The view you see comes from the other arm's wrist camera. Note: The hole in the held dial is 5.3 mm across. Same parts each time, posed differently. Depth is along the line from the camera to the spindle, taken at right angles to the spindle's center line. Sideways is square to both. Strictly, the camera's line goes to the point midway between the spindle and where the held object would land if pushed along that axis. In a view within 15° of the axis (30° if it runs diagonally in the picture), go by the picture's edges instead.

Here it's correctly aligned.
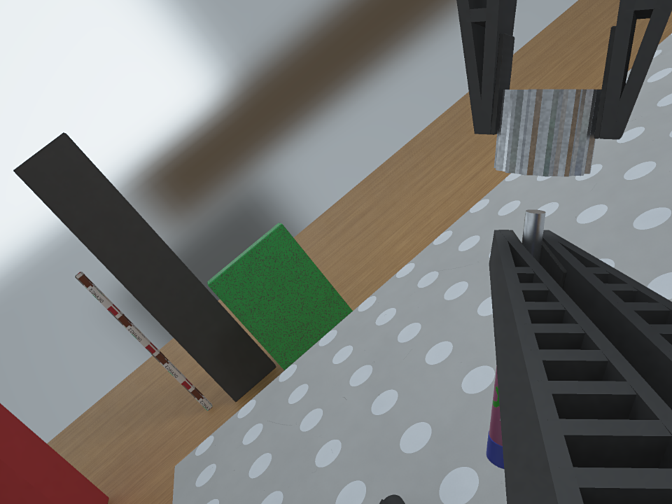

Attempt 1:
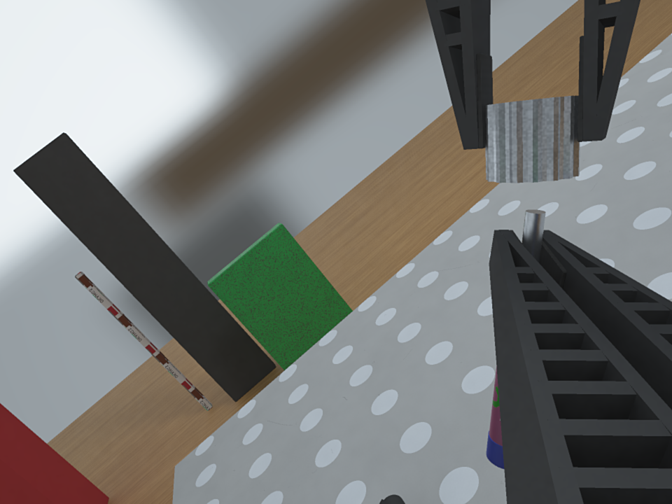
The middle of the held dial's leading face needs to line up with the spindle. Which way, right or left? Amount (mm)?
2.1 mm right

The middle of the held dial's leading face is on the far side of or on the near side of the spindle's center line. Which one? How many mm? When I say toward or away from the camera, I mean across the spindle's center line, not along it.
3.4 mm to the far side

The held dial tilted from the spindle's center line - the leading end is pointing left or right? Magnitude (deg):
6.5 degrees right

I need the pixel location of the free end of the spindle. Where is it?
[535, 211]

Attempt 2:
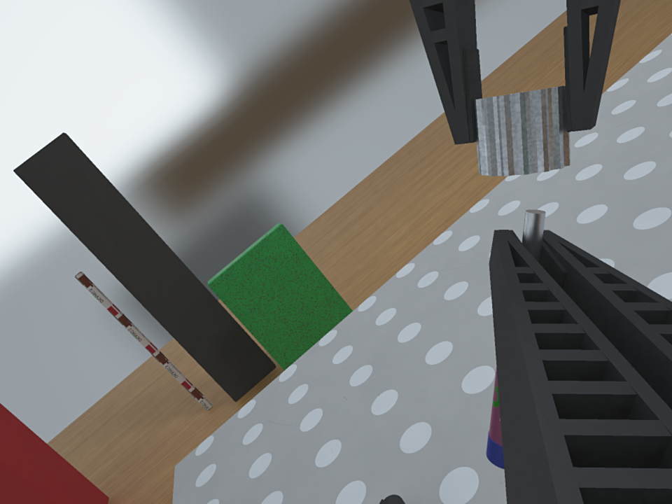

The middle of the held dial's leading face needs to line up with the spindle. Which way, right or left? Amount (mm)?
4.3 mm right

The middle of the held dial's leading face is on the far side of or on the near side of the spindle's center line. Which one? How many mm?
4.4 mm to the far side

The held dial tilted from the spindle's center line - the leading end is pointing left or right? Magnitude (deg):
9.0 degrees right

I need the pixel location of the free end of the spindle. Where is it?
[535, 211]

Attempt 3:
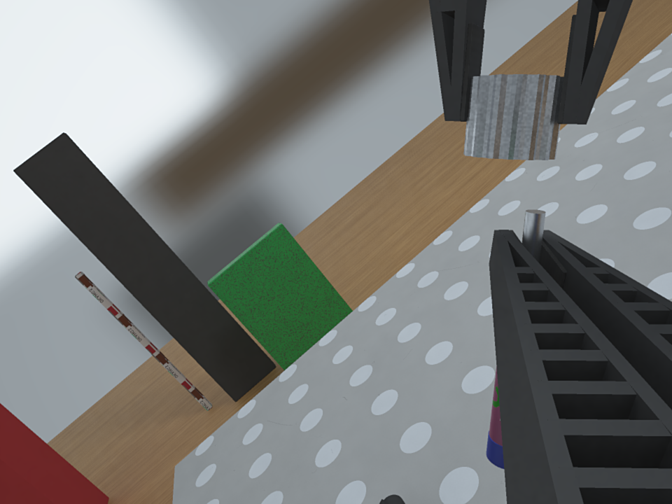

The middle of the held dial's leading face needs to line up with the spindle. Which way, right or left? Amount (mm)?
8.2 mm right

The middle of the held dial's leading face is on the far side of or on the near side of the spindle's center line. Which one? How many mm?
1.6 mm to the far side

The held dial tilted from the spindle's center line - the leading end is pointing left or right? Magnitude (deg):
0.5 degrees left

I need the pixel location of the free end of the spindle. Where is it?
[535, 211]

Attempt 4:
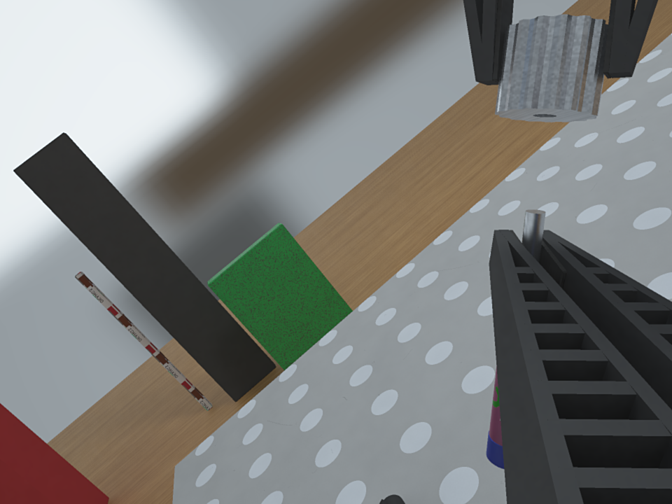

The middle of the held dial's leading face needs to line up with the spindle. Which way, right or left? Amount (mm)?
0.7 mm right

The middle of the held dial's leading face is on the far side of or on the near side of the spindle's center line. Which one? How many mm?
4.3 mm to the near side

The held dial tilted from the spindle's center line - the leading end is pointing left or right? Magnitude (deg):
1.0 degrees left

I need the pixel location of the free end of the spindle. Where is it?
[535, 211]

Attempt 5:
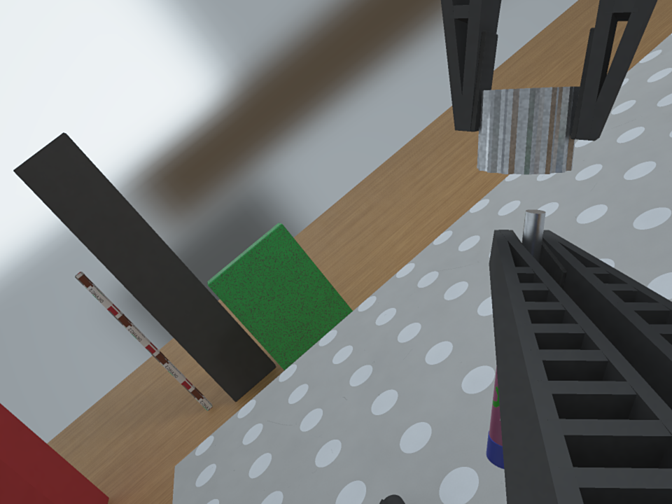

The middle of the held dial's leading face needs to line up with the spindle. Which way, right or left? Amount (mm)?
4.2 mm right

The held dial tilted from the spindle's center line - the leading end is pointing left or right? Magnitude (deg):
2.2 degrees right

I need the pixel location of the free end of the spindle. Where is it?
[535, 211]

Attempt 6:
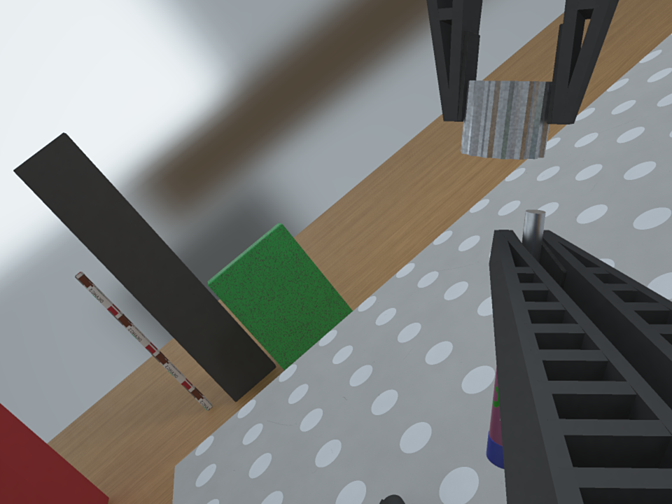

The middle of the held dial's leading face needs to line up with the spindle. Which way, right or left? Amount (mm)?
10.4 mm right

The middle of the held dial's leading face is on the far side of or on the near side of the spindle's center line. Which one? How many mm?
13.3 mm to the far side

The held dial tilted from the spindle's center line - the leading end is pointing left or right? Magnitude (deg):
1.2 degrees left

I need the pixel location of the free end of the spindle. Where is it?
[535, 211]

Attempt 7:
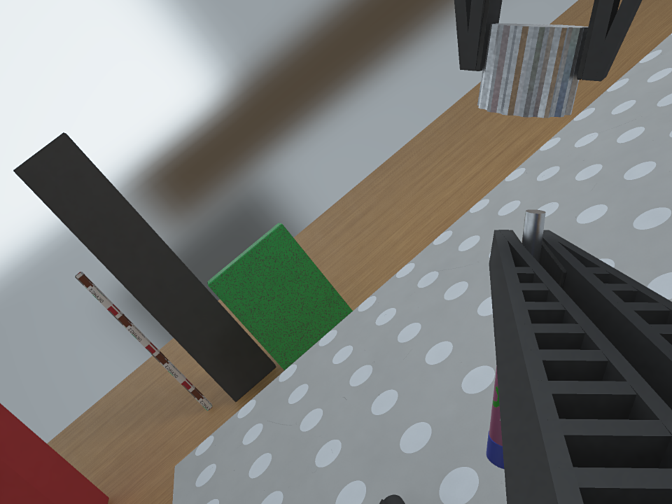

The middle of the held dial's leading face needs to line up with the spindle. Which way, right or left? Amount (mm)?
5.9 mm right

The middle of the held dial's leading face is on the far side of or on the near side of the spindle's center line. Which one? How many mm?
3.3 mm to the far side

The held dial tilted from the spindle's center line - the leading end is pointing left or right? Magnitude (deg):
4.3 degrees left

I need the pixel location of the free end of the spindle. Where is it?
[535, 211]
